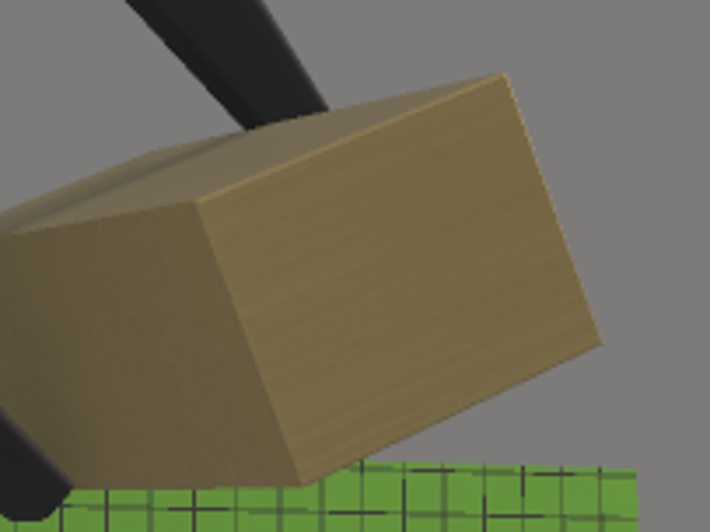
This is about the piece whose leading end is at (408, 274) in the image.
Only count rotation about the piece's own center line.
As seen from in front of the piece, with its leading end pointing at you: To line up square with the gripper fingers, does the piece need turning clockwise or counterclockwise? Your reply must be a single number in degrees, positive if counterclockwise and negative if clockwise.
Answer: 23
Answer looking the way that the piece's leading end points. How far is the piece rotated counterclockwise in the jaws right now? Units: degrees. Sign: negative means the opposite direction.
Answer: 23
